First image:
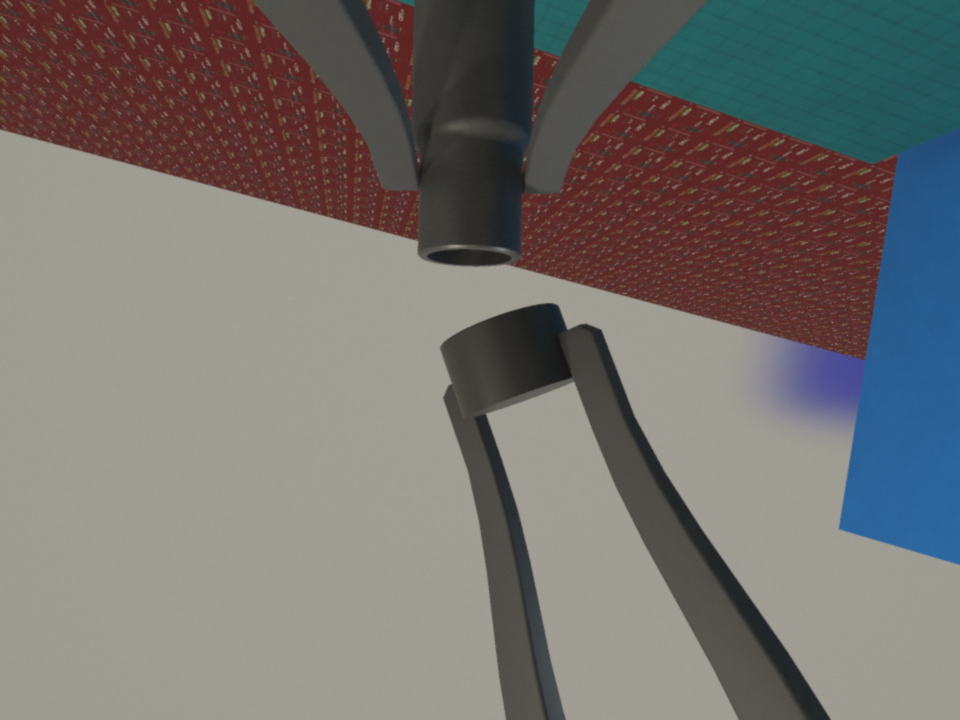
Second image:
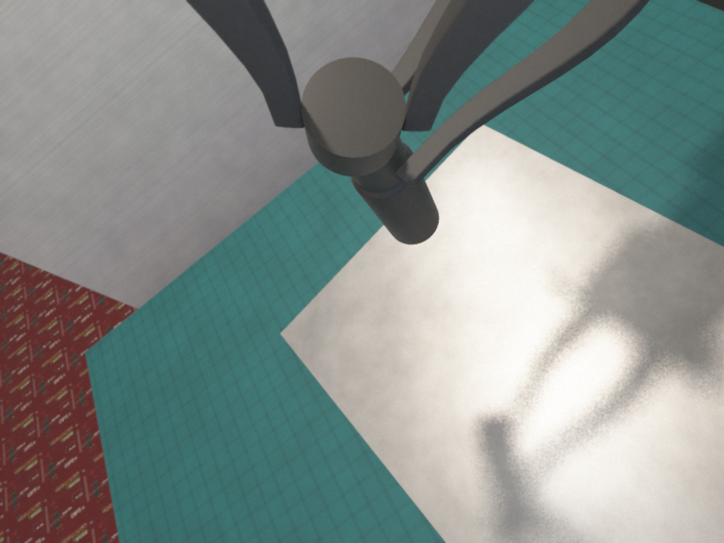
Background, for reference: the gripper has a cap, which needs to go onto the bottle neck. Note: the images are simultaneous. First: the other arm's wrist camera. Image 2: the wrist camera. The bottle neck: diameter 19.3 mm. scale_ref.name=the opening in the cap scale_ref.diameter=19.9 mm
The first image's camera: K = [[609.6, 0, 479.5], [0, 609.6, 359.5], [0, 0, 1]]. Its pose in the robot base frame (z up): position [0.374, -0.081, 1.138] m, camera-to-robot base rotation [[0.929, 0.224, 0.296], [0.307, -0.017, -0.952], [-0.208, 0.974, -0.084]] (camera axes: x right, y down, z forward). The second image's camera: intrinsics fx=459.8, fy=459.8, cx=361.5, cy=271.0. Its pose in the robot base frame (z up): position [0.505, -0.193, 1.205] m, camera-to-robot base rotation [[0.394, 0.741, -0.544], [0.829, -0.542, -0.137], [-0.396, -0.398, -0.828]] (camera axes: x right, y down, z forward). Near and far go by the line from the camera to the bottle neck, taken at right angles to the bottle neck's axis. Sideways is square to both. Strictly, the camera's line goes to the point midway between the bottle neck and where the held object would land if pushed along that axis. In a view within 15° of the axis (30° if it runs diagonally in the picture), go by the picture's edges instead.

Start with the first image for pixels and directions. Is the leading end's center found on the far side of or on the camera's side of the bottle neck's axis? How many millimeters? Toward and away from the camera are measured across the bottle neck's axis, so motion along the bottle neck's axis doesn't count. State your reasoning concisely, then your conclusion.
The first image: leading end at (499, 327), bottle neck at (469, 257)
The second image: leading end at (353, 132), bottle neck at (361, 134)
Let g be the gap along the axis, d the offset away from the first image's camera, and s the offset to the right in the first image
s ≈ 5.9 mm
In the first image it looks 13.1 mm out along the axis: 0.98 g + 0.19 d = 13.1
In the second image it looks -1.6 mm across the axis (right is positive): -0.94 d + 0.35 s = -1.6
Solving: g = 12.6 mm, d = 3.9 mm
Final answer: Far side, 3.9 mm

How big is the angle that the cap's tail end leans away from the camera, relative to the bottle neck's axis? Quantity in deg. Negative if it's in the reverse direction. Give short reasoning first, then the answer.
If it were straight, the cap would be seen about 86° from end-on
It's seen about 80° from end-on
Its tail end leans 86 - 80 = 6° towards the camera, so its leading end points away from the camera
Final answer: -6

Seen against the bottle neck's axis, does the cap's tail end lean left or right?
Right
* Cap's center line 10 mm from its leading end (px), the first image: (516, 376)
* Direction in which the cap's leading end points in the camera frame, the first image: [-0.33, -0.93, 0.14]
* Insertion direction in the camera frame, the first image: [0.02, -1.00, 0.02]
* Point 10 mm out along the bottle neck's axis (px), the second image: (350, 115)
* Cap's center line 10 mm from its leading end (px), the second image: (353, 115)
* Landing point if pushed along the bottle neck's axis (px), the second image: (367, 154)
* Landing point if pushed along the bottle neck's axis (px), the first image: (500, 262)
